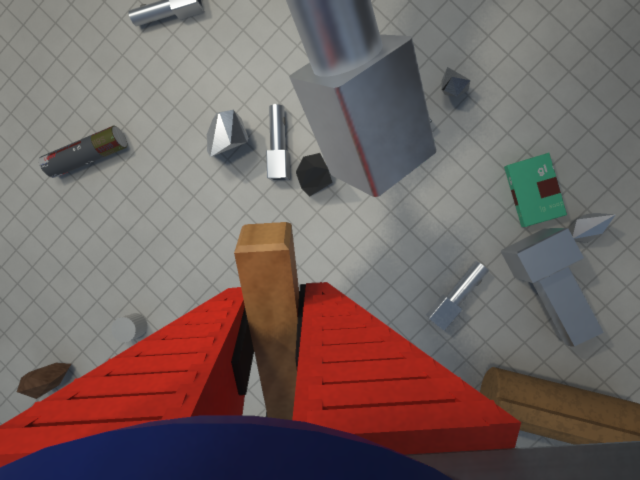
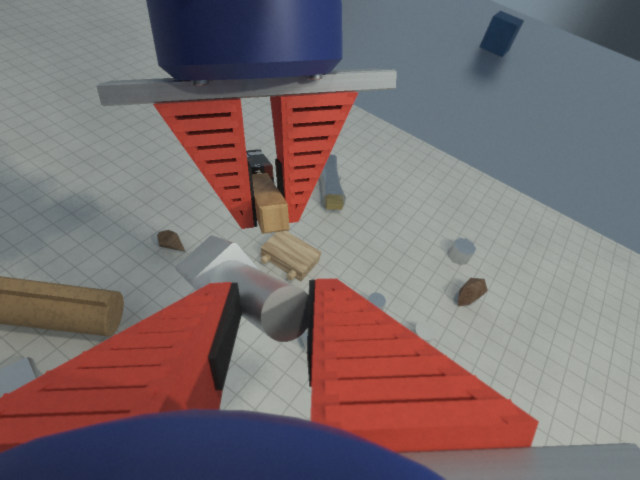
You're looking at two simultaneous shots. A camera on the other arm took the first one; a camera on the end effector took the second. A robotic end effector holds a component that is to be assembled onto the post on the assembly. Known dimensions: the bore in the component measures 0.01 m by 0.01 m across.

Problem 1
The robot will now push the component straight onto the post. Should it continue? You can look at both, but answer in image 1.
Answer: No. Tilt the component's rear end 18° right and 10° to the far side, pivoting on its leading end. Roll it 31° clockwise, as seen from its rear end. Shift the component 22.1 mm left and 10.5 mm to the near side. Then push it straight on.
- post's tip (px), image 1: (263, 233)
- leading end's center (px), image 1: (381, 163)
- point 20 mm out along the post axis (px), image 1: (245, 117)
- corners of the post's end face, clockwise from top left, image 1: (245, 224), (286, 221), (283, 243), (239, 245)
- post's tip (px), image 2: (274, 219)
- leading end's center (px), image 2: (209, 268)
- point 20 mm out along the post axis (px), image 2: (284, 239)
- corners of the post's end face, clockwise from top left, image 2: (262, 209), (285, 207), (287, 229), (264, 232)
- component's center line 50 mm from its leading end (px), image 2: (279, 308)
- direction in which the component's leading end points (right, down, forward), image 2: [-0.52, -0.14, 0.84]
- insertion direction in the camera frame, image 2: [-0.25, -0.35, 0.90]
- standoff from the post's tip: 7.4 mm
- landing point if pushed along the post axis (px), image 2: (209, 259)
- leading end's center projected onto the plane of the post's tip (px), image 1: (381, 199)
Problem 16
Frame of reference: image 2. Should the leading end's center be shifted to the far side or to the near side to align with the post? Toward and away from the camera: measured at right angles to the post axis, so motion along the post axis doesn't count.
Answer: near side
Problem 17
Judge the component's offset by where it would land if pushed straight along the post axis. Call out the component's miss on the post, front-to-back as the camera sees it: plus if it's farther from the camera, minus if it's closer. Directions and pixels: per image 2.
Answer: +8.9 mm
